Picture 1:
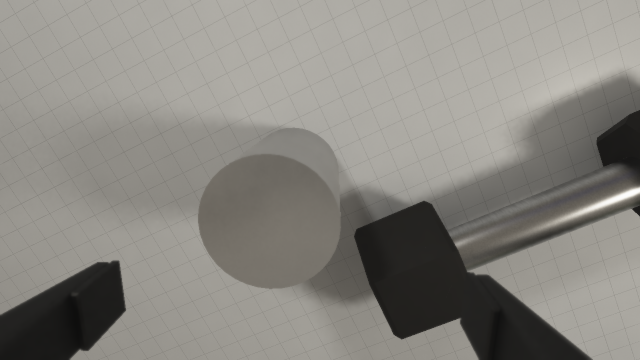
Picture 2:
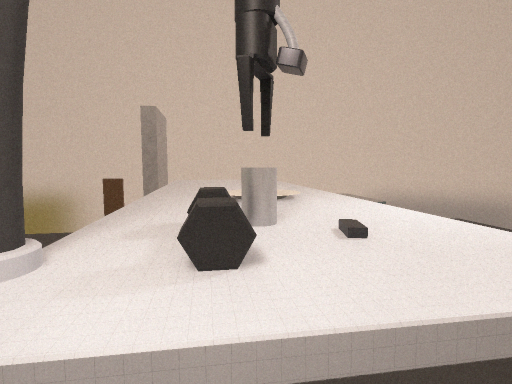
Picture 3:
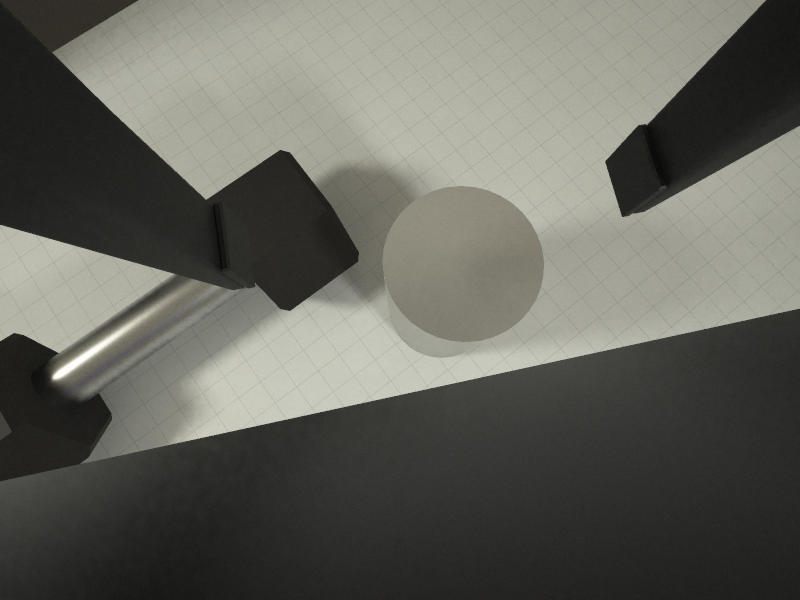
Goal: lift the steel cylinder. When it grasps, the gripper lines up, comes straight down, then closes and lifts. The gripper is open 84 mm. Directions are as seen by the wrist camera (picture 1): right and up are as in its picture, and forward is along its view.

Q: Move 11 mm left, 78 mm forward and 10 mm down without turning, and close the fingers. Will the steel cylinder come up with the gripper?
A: No
